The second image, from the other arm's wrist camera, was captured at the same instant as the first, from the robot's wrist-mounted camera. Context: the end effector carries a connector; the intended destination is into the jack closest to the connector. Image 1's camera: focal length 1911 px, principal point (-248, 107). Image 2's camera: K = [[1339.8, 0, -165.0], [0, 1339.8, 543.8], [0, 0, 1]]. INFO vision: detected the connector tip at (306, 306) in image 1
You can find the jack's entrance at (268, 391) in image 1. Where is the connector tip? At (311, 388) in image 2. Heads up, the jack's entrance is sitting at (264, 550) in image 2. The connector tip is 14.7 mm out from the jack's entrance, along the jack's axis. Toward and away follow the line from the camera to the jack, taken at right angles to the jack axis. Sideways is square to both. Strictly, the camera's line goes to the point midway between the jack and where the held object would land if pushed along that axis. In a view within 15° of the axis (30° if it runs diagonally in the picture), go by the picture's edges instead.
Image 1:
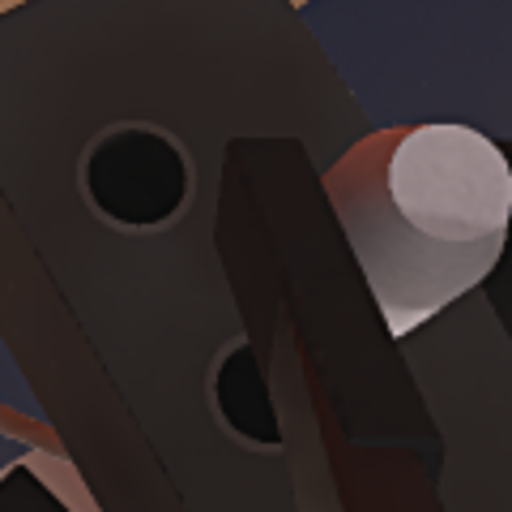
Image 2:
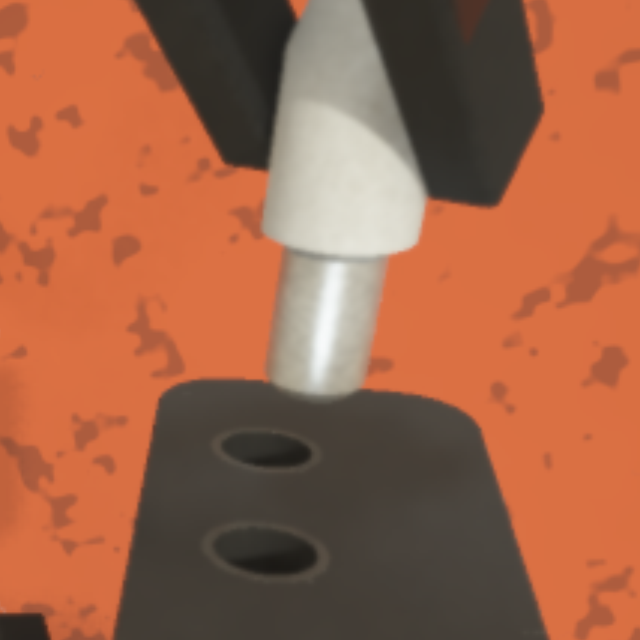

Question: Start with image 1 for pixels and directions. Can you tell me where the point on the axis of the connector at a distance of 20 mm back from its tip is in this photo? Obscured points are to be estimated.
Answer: (379, 243)
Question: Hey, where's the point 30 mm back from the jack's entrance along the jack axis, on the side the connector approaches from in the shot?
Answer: (361, 311)
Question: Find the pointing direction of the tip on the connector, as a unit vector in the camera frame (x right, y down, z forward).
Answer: [0.01, 0.33, 0.95]
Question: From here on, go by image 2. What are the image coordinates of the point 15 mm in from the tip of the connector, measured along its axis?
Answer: (340, 220)
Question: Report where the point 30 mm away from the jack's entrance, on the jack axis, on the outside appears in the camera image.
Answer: (315, 226)
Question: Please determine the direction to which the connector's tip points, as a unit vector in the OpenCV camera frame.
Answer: [0.02, 0.87, 0.50]
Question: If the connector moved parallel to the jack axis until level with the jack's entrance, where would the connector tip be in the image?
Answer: (287, 534)
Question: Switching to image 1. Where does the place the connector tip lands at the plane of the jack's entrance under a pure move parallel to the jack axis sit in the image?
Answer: (265, 345)
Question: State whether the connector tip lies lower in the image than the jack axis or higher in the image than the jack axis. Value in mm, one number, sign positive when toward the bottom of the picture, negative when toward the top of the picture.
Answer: -4.2
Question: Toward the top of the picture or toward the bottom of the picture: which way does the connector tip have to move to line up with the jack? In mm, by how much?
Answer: down, 4.2 mm
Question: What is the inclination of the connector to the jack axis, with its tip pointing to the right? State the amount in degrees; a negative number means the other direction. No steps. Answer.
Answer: -1
